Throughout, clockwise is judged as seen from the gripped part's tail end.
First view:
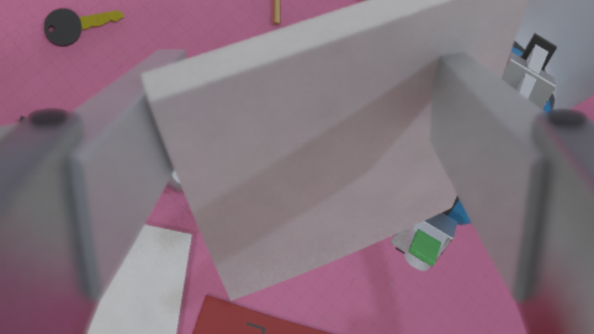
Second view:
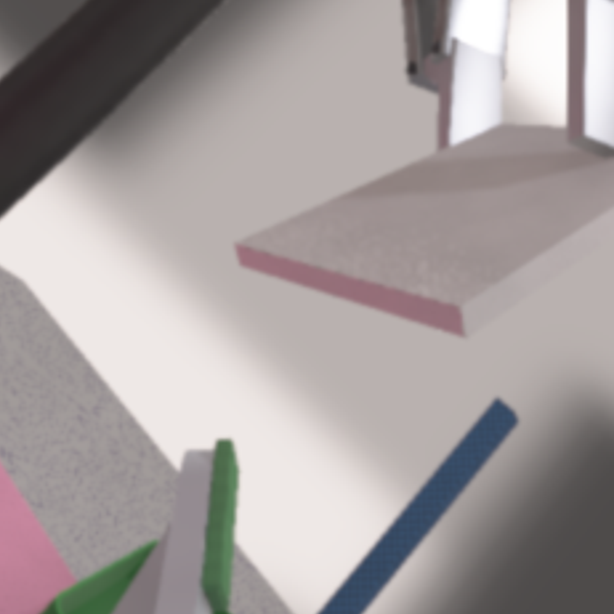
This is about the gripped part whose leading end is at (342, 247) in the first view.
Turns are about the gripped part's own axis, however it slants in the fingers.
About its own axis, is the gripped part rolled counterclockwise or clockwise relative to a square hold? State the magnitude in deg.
Counterclockwise, 24°
